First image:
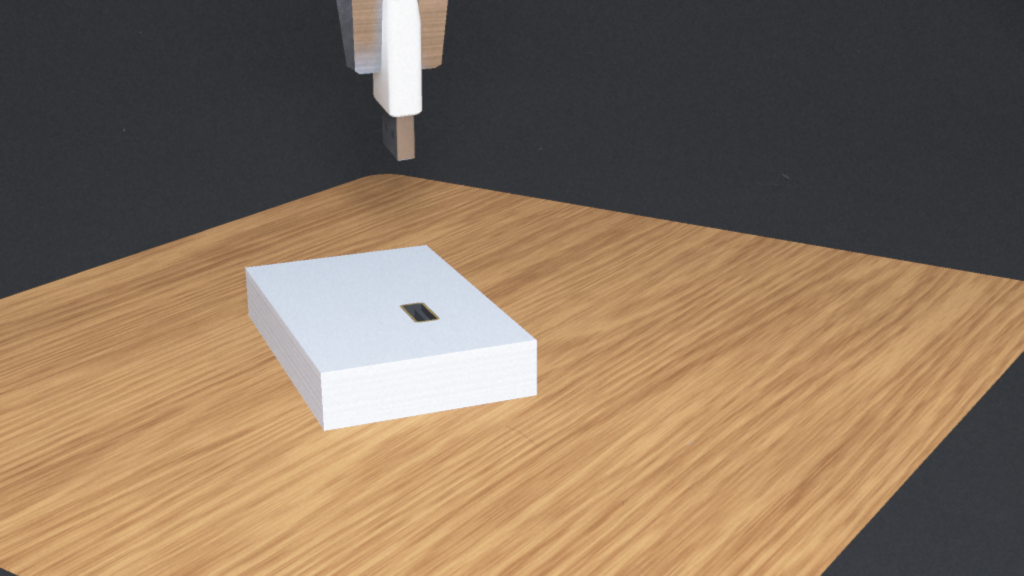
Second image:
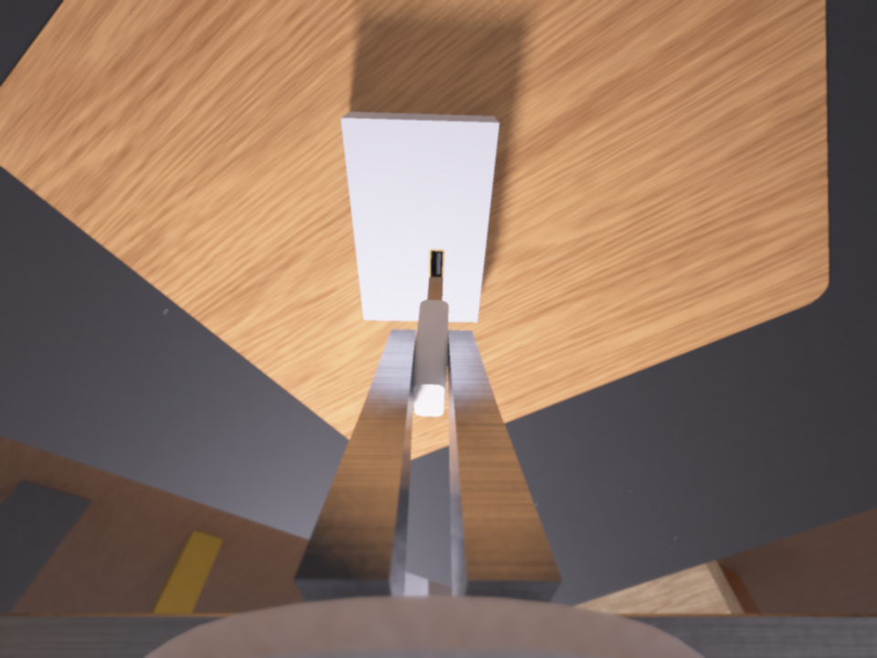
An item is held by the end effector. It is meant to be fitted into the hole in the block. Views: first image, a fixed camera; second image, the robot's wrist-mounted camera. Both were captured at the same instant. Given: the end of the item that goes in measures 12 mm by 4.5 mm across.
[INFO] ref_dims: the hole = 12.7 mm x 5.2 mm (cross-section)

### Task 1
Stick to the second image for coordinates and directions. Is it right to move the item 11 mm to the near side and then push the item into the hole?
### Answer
Not yet. That move goes the wrong way. Tilt the item's back end 2 degrees right and 9 degrees to the near side, pivoting on its tip. Shift the item 11 mm to the far side. Then push it straight in.
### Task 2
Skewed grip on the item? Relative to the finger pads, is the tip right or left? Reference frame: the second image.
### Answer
right
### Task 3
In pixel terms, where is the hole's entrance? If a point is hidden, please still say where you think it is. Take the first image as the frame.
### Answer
[419, 312]
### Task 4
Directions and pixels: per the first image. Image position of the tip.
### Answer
[398, 150]
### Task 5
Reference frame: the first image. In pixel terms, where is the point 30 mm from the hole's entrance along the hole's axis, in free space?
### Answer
[415, 196]
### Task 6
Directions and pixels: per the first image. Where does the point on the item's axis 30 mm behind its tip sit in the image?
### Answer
[396, 33]
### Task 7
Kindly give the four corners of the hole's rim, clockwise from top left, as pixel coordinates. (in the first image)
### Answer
[401, 305], [421, 303], [437, 319], [417, 322]
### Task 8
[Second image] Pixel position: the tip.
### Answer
[435, 291]
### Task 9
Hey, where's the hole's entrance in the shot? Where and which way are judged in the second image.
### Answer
[436, 264]
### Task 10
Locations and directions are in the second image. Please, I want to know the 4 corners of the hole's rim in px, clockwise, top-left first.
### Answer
[430, 250], [443, 250], [442, 278], [430, 278]
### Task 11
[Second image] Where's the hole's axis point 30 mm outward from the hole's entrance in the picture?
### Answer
[436, 304]
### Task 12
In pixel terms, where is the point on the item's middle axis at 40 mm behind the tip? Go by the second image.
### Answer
[428, 400]
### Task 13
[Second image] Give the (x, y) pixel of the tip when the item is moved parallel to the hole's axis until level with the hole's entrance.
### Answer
[435, 240]
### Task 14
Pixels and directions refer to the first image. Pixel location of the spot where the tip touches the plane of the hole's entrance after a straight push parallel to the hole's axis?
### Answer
[404, 299]
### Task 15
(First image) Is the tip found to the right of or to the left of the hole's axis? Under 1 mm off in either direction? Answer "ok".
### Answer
left
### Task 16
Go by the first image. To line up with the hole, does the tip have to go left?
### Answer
no
